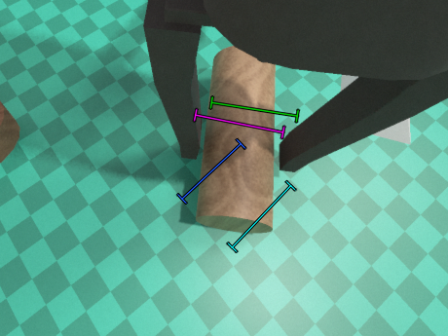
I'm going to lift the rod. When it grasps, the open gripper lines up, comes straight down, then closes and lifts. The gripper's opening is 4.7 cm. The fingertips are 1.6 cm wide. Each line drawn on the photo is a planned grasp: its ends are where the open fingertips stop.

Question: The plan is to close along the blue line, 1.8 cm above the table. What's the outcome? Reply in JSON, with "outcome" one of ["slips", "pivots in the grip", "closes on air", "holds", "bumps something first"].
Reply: {"outcome": "bumps something first"}
